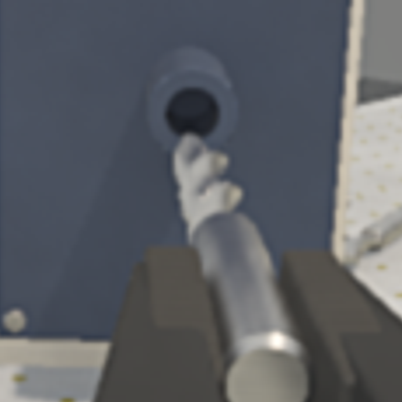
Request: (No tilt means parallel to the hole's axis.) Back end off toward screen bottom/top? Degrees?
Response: Toward screen top, 2°
